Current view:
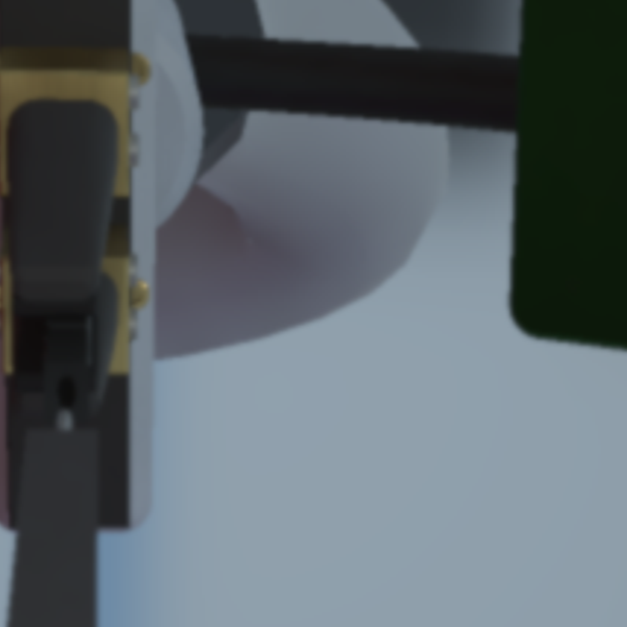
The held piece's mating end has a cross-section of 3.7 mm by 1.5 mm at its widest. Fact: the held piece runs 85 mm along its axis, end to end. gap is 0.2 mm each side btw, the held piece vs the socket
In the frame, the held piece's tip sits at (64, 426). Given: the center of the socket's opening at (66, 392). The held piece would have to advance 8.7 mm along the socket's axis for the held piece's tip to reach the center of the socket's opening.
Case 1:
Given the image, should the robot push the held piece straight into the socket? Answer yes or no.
Yes. It's lined up and straight, so slide it straight in.
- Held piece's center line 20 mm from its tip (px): (60, 515)
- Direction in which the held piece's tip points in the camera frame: [-0.07, -0.35, 0.93]
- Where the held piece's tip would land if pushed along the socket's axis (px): (66, 392)
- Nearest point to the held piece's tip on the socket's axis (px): (64, 426)
